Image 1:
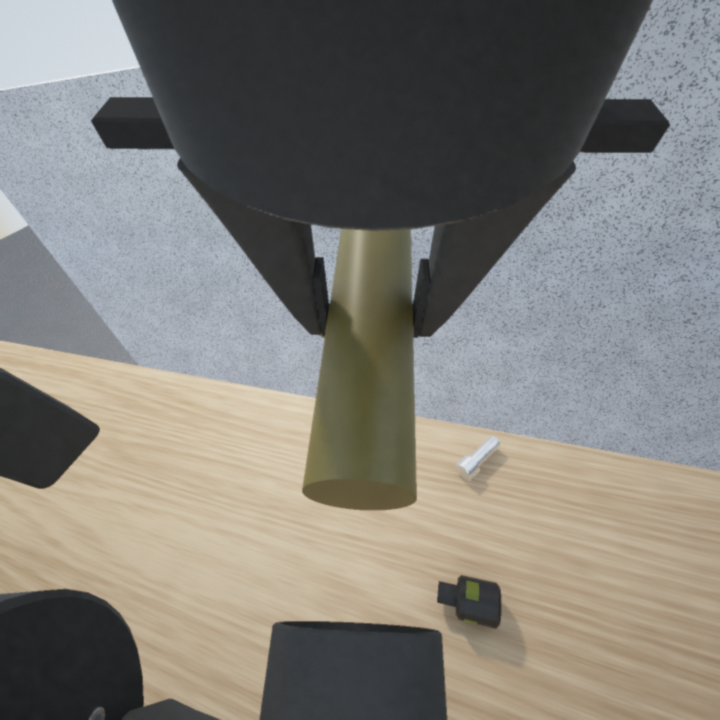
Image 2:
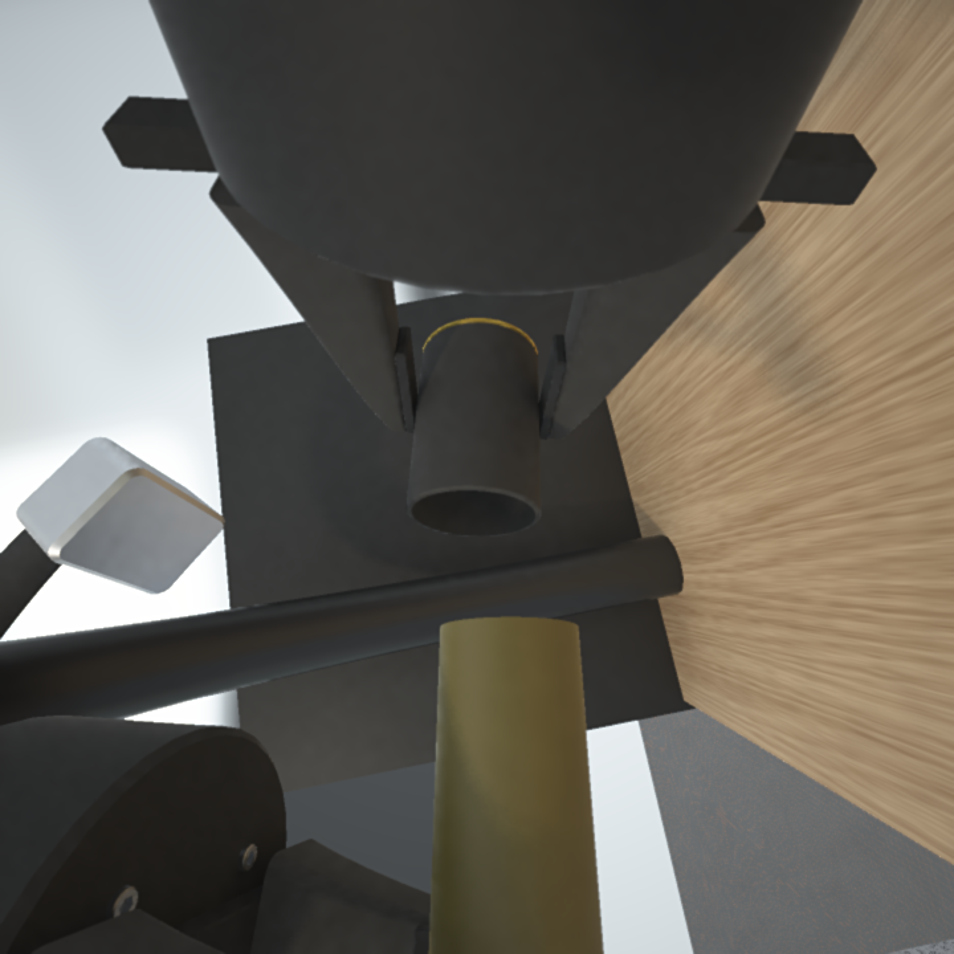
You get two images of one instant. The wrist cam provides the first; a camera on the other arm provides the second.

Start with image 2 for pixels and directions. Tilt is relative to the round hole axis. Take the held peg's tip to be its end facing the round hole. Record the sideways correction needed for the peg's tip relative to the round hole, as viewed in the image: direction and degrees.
Right, 2°
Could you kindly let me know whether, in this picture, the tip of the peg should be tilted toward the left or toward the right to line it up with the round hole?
The tip should be tilted toward the right.
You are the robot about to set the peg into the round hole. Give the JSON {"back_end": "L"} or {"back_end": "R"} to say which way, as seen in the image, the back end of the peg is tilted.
{"back_end": "R"}
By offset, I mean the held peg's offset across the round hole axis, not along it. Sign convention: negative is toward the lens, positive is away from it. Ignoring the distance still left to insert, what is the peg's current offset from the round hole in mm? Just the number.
-2.4
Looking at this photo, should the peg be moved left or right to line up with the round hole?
It should be moved left.
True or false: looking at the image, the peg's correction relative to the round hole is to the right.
False
